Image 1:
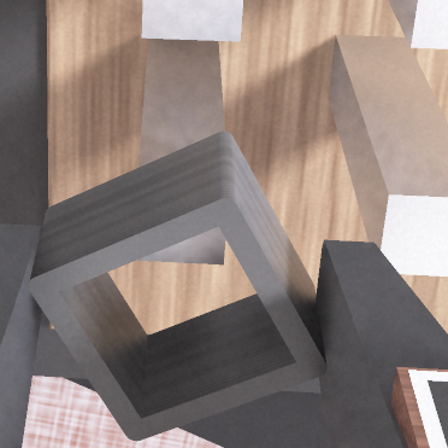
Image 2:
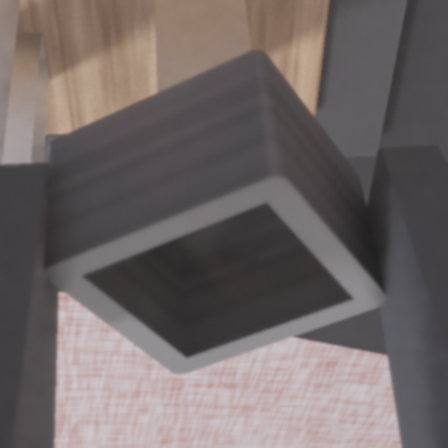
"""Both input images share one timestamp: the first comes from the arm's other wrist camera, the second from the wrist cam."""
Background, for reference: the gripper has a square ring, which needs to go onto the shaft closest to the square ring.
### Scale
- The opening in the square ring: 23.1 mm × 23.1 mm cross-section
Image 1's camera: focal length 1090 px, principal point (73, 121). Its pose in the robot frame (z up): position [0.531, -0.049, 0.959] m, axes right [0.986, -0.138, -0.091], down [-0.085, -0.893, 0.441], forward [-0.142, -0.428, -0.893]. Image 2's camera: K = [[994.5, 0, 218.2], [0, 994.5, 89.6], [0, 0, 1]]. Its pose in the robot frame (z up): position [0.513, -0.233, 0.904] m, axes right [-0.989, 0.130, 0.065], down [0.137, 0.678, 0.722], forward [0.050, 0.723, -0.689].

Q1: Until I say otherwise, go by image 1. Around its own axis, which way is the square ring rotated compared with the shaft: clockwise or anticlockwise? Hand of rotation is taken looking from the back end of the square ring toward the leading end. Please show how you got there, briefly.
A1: Across its leading end, its midline runs from (91, 286) to (274, 211)
Matched to the shaft, that would run from (79, 243) to (284, 256)
So it's rolled about 30° anticlockwise
Final answer: anticlockwise
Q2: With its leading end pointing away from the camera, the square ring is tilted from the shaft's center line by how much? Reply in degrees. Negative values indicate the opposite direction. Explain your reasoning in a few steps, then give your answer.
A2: Leading end at (180, 250)
10 mm back along its center line: (179, 289)
If it were straight, that would be at (180, 289)
The difference has a component of 0.2 px nearer to the camera
At about 6.03 px/mm, that's 0.2 / 6.03 = 0.0 mm
Its back end leans asin(0.0 / 10) = 0° that way
Final answer: 0
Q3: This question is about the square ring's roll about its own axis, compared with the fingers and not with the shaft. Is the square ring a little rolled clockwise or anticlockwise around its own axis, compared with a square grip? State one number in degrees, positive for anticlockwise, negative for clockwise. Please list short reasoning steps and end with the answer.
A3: Across its leading end, its midline runs from (91, 286) to (274, 211)
Square in the fingers, that would run from (79, 243) to (284, 256)
So it's rolled about 30° anticlockwise
Final answer: 30
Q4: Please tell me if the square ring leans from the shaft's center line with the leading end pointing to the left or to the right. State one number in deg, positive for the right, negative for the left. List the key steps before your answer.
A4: Leading end at (180, 250)
10 mm back along its center line: (179, 289)
If it were straight, that would be at (180, 289)
The difference has a component of 1.2 px to the left
At about 7.28 px/mm, that's 1.2 / 7.28 = 0.2 mm
Its back end leans asin(0.2 / 10) = 1° that way, so its leading end points to the right
Final answer: 1
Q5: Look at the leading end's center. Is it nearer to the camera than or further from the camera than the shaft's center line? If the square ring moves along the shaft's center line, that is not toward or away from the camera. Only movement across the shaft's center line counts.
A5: further
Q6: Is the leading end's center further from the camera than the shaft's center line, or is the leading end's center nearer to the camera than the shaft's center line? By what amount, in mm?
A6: 4.0 mm further
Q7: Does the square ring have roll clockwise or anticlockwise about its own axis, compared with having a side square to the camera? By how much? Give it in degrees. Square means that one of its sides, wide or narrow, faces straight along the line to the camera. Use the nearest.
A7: 29° anticlockwise
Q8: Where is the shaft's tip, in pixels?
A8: (181, 224)
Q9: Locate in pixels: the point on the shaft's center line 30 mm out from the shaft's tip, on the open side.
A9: (180, 355)
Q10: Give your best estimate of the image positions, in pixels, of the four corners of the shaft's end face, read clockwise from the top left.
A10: (137, 183), (229, 187), (223, 264), (134, 260)
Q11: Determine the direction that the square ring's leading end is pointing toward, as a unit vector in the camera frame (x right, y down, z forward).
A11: [0.11, -0.44, 0.89]
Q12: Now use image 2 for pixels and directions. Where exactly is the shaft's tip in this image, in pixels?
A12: (211, 178)
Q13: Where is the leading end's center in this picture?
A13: (210, 161)
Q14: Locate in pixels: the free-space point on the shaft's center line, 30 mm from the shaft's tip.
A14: (227, 393)
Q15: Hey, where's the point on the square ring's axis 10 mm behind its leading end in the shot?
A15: (216, 226)
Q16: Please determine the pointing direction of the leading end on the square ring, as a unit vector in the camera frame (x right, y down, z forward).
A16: [-0.08, -0.72, 0.69]
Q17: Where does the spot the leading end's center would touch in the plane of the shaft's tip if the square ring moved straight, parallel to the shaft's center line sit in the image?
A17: (210, 158)
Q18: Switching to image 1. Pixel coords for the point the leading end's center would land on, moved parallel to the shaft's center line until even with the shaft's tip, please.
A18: (180, 248)
